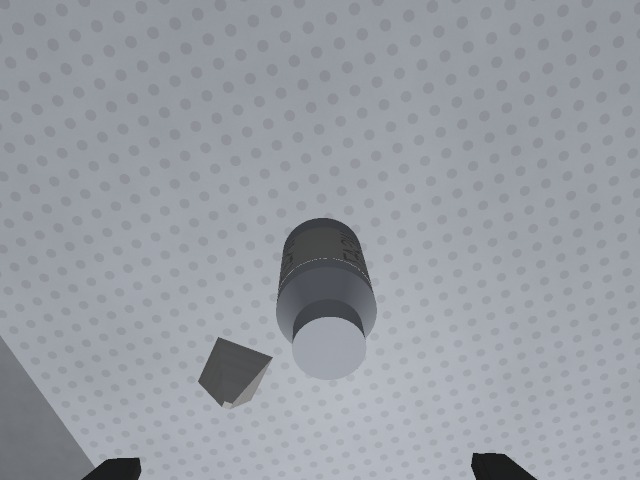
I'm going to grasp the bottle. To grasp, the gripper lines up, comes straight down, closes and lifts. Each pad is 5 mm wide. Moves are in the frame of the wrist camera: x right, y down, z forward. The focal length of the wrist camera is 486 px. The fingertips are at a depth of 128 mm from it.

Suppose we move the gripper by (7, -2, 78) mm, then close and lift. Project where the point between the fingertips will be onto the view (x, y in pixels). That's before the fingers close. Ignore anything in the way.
(328, 373)

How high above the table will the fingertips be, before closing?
74 mm

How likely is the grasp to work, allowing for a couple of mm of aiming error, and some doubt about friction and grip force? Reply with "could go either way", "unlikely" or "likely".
unlikely

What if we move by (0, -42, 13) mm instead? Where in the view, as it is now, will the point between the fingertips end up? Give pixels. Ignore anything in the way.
(310, 296)
